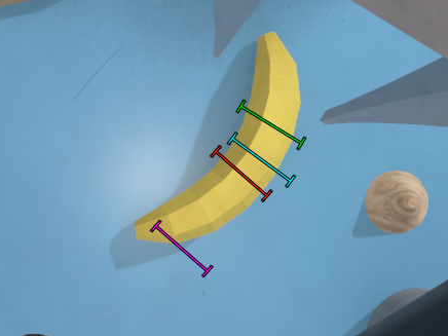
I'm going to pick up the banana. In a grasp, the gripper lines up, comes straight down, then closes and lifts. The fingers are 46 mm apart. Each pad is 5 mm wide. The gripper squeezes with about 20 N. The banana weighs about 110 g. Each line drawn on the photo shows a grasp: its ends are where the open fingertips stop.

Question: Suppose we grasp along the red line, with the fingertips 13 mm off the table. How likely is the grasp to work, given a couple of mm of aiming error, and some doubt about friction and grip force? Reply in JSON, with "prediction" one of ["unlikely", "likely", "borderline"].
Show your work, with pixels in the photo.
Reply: Open fingertips: [215, 151] and [266, 195]
Way in: clear.
The fingers overlap it by 18 mm from their tips.
Width at the pads: 34 mm
Once gripped, the pads press on it head-on.
Weight: about 110 g
Center of mass: [239, 155], 13 mm horizontally from the middle of where it's gripped
The pads can hold that.
Answer: {"prediction": "likely"}
